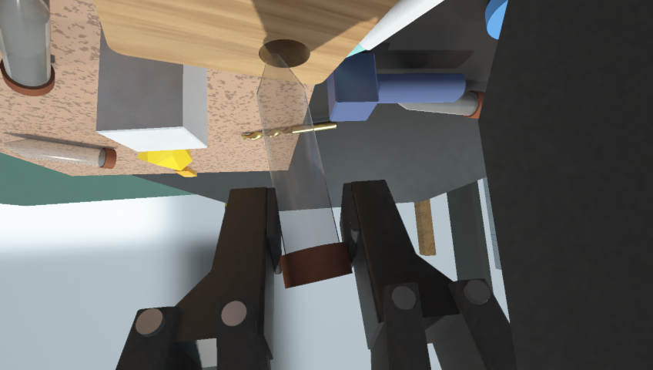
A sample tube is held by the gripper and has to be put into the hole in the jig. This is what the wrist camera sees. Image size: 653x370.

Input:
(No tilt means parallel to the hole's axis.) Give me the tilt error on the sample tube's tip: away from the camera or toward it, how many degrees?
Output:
Away from the camera, 8°

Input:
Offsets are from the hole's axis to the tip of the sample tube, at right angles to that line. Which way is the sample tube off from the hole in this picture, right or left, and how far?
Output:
Left, 3.6 mm

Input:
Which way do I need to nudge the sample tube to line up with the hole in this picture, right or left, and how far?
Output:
Right, 3.6 mm

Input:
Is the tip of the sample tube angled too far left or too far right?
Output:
Too far left

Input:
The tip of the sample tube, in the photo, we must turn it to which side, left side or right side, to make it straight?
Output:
right
